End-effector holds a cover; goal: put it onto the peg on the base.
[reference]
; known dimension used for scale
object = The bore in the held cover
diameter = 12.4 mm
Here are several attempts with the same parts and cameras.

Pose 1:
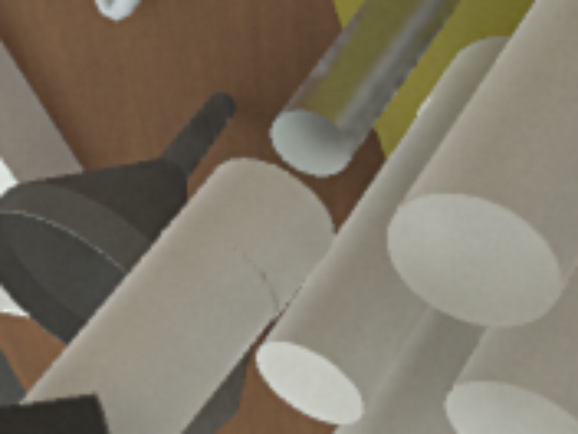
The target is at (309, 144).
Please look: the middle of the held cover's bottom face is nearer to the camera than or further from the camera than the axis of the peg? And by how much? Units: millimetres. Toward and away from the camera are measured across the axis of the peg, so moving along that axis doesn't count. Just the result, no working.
further, 2.3 mm
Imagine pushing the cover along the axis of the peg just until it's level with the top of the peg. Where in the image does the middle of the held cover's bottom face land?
(309, 157)

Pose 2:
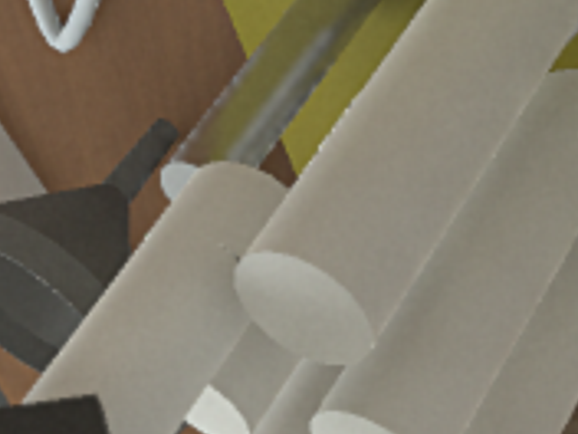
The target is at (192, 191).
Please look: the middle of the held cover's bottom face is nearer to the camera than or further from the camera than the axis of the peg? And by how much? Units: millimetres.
nearer, 7.1 mm
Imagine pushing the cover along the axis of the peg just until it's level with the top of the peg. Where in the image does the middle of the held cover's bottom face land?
(255, 201)

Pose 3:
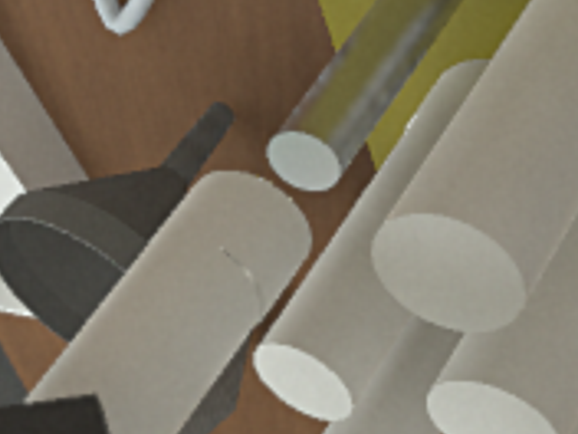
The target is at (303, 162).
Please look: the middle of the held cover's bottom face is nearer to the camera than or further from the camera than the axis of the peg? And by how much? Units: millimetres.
nearer, 1.7 mm
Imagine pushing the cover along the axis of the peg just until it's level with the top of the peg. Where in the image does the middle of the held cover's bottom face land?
(300, 151)

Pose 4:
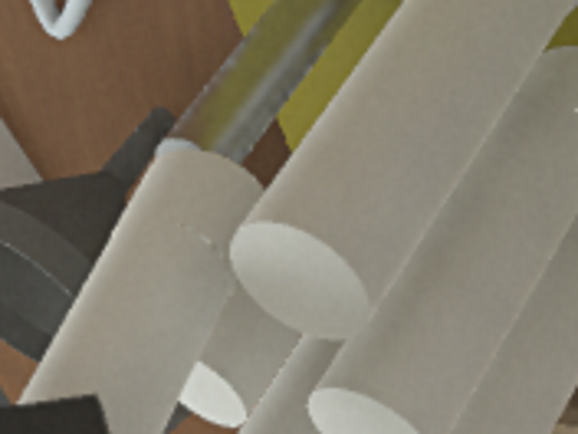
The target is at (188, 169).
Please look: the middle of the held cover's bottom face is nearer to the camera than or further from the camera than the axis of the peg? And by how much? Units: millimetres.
nearer, 2.8 mm
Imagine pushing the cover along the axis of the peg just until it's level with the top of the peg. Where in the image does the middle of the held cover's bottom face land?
(220, 178)

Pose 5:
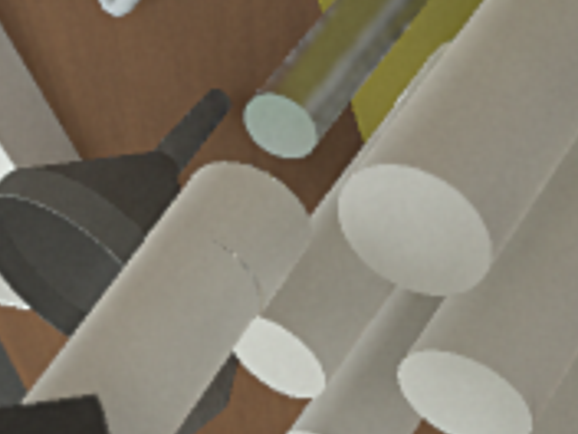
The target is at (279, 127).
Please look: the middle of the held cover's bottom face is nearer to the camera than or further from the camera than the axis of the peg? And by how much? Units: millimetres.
further, 0.6 mm
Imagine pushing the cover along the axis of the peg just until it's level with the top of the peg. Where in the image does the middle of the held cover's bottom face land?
(301, 146)
